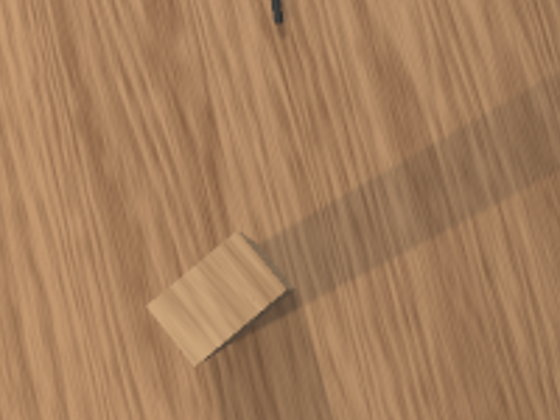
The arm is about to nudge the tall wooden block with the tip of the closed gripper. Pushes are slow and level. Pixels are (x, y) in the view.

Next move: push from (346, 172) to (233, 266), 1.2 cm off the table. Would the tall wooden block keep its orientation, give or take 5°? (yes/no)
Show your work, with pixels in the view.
In the view, it goes mostly left.
The center of mass is at (231, 296). Projected to the push's height, it's at (240, 295).
The push's line passes above the center of mass.
Pushing left, above the center of mass, turns it counterclockwise.
Answer: no
